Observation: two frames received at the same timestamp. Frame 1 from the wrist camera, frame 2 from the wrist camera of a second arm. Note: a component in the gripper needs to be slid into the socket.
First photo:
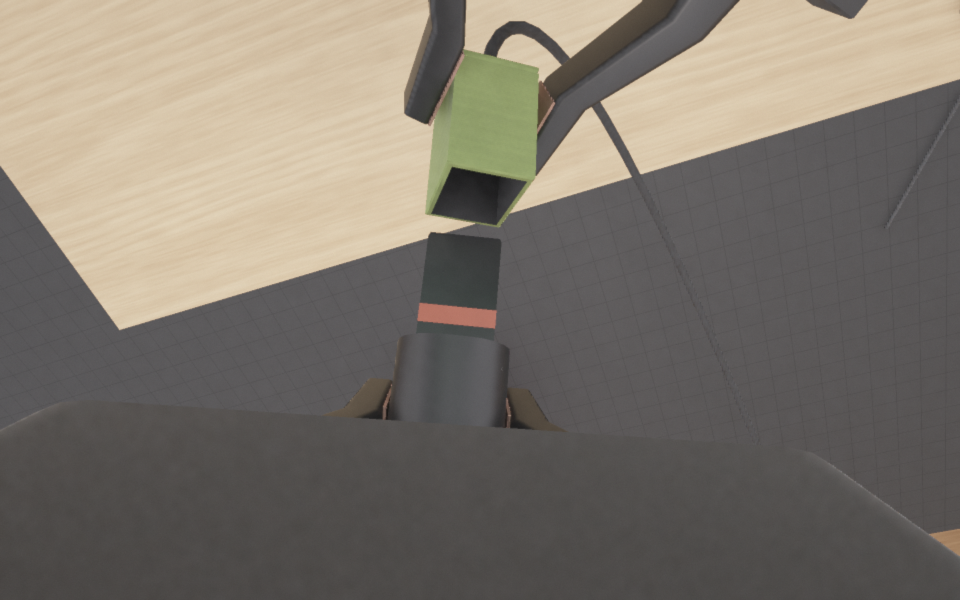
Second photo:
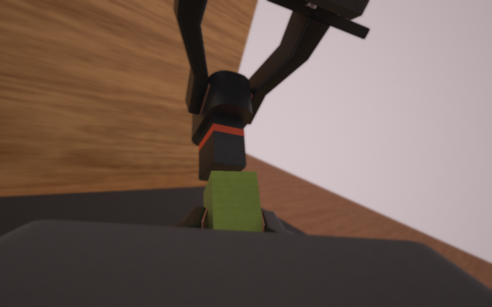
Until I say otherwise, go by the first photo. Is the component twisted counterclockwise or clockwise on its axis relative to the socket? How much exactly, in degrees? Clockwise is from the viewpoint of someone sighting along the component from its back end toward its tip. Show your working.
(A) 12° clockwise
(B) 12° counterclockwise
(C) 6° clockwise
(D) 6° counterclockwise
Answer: Across its tip, its midline runs from (431, 250) to (495, 257)
Matched to the socket, that would run from (432, 248) to (494, 259)
So it's rolled about 12° counterclockwise
Answer: B

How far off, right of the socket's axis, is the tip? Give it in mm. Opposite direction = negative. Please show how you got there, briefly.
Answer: Tip at (463, 254), socket at (476, 198)
Gap along the axis ≈ 9.4 mm
Pushed straight in, it lands at (466, 220)
Its miss has a component of 8.5 px left
Scale that way ≈ 4.09 px/mm
Offset = 8.5 / 4.09 = 2.1 mm
Answer: -2.1

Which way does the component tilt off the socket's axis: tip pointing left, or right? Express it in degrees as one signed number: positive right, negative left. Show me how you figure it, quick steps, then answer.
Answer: Tip at (463, 254)
30 mm back along its center line: (451, 372)
If it were straight, that would be at (454, 373)
The difference has a component of 3.3 px left
At about 4.3 px/mm, that's 3.3 / 4.3 = 0.8 mm
Its back end leans asin(0.8 / 30) = 2° that way, so its tip points right
Answer: 2

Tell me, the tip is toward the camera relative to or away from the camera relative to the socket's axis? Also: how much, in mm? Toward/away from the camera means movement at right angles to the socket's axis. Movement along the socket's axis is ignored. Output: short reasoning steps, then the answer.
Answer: The first photo: tip at (463, 254), socket at (476, 198)
The second photo: tip at (221, 174), socket at (228, 182)
Let g be the gap along the axis, d the offset away from the first photo's camera, and s the offset to the right in the first photo
s ≈ -2.1 mm
In the first photo it looks 13.8 mm out along the axis: 0.88 g + 0.47 d = 13.8
In the second photo it looks 4.5 mm out along the axis: 0.93 g - 0.33 d + 0.16 s = 4.5
Solving: g = 9.4 mm, d = 11.8 mm
Answer: 11.8 mm away

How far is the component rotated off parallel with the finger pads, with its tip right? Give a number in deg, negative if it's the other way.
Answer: 1
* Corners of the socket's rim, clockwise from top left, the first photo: (451, 166), (527, 181), (496, 225), (430, 213)
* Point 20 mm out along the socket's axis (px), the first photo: (470, 278)
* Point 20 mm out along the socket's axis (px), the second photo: (225, 144)
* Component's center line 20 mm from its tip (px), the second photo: (220, 140)
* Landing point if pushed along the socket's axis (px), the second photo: (222, 191)
